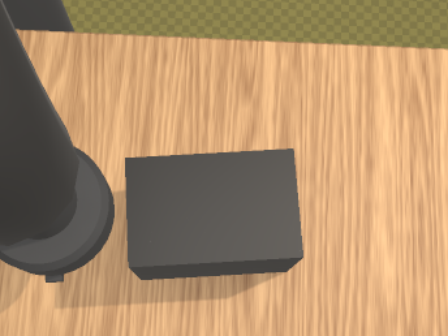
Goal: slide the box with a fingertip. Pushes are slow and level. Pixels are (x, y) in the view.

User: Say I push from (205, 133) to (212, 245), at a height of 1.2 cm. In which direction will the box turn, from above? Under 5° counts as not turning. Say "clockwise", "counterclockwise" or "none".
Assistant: none
